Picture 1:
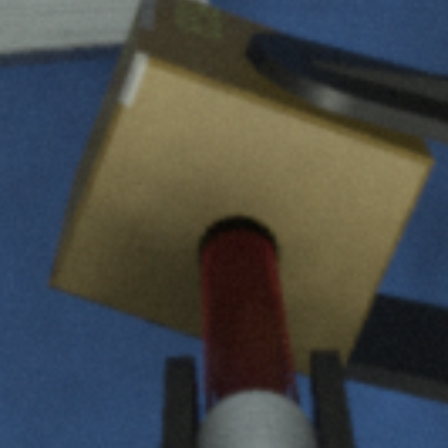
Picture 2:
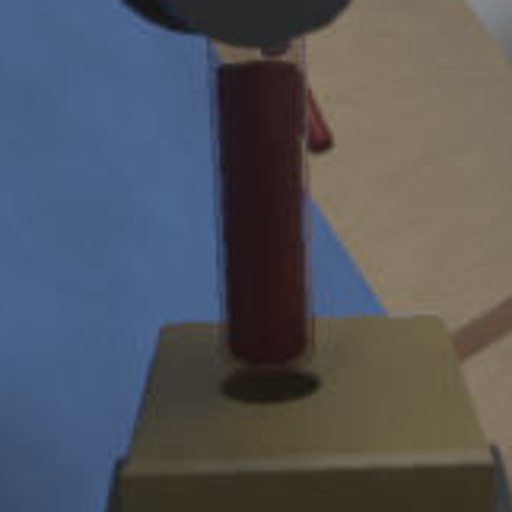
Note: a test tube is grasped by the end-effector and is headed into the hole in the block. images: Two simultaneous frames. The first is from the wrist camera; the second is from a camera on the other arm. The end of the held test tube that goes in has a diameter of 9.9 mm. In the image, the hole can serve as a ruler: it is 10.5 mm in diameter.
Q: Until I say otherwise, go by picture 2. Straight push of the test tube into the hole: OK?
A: Yes. It's lined up and straight, so slide it straight in.
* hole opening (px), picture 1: [238, 254]
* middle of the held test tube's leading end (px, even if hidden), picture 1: [238, 263]
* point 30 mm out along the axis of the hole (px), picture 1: [245, 365]
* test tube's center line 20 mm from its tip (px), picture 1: [245, 334]
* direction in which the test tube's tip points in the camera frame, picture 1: [0.00, -0.23, 0.97]
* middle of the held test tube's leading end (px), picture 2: [268, 359]
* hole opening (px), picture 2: [269, 383]
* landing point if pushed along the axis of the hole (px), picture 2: [269, 383]
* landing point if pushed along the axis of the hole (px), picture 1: [238, 254]
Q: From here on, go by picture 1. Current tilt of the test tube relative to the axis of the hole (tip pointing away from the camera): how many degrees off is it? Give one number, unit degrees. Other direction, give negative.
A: 0.0
